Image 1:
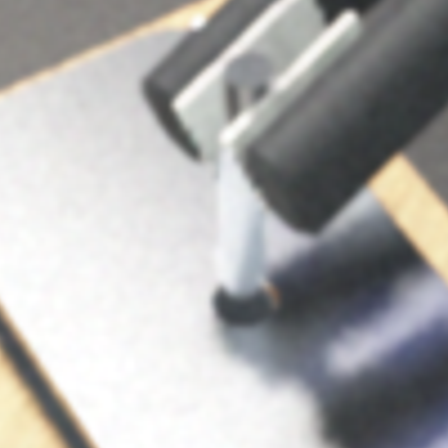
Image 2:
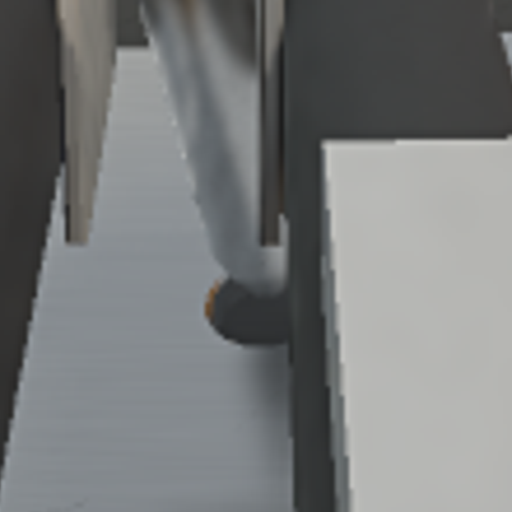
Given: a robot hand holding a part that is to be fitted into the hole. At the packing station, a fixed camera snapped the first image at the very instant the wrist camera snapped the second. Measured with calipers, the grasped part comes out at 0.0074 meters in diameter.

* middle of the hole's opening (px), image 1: [243, 301]
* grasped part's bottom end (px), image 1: [241, 288]
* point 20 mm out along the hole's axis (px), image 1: [238, 219]
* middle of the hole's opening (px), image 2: [270, 299]
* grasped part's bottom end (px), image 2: [268, 274]
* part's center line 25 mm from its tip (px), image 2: [205, 40]
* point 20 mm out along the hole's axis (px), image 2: [217, 106]
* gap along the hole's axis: 2.8 mm
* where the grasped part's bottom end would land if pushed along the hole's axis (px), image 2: [275, 299]
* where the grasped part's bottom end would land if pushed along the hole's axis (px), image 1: [242, 299]
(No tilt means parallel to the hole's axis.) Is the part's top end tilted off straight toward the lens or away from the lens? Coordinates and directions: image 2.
Toward the lens, 5 degrees.
